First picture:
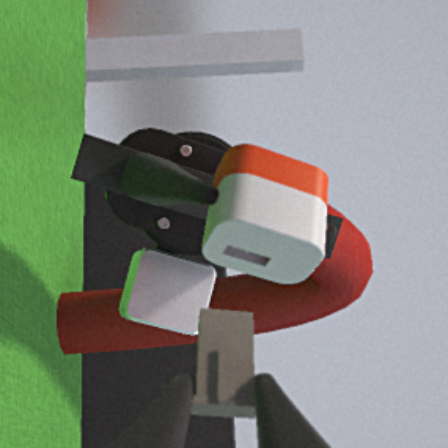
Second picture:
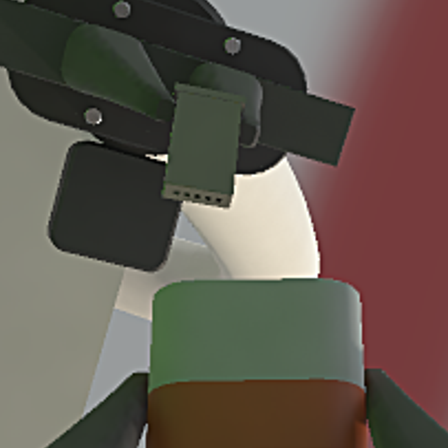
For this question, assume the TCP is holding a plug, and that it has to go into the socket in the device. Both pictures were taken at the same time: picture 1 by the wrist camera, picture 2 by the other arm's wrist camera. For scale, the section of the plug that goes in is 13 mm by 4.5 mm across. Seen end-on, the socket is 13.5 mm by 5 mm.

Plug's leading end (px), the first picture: (225, 315)
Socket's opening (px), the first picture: (246, 256)
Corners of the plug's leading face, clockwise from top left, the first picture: (200, 307), (253, 311), (250, 322), (198, 318)
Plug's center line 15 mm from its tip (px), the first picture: (225, 365)
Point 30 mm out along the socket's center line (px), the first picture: (234, 348)
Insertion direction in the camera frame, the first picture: [0.09, -0.84, 0.54]
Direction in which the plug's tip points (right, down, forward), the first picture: [-0.03, -0.74, 0.67]
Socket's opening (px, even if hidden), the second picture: (234, 303)
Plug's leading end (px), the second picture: (197, 196)
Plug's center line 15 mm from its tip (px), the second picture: (204, 140)
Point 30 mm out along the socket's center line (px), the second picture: (235, 148)
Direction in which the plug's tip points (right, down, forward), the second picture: [-0.01, 0.79, -0.61]
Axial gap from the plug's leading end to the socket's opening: 29.5 mm
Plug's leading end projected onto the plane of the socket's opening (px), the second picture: (193, 340)
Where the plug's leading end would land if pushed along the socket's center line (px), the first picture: (239, 219)
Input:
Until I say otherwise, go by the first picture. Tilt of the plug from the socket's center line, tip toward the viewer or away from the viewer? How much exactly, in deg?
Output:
Away, 10°
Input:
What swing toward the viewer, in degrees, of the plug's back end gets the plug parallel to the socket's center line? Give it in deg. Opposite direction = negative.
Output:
-10
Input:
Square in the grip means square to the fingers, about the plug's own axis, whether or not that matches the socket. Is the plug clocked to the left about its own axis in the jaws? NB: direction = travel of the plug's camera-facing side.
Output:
No
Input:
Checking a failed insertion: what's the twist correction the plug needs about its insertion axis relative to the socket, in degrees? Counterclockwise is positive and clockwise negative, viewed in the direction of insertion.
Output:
-12°
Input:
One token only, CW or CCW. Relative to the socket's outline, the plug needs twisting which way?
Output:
CW
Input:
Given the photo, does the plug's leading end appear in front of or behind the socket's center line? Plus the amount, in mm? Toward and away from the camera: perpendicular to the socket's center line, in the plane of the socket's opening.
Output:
In front, 16.9 mm
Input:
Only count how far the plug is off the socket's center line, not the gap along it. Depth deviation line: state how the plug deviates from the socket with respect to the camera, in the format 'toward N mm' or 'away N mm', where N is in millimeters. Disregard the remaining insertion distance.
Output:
toward 16.9 mm
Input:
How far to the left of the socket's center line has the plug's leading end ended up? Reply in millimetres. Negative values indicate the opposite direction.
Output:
+3.4
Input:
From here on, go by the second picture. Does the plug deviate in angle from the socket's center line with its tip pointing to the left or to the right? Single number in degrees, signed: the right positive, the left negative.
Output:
-4
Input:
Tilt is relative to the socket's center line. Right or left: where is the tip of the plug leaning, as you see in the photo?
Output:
left
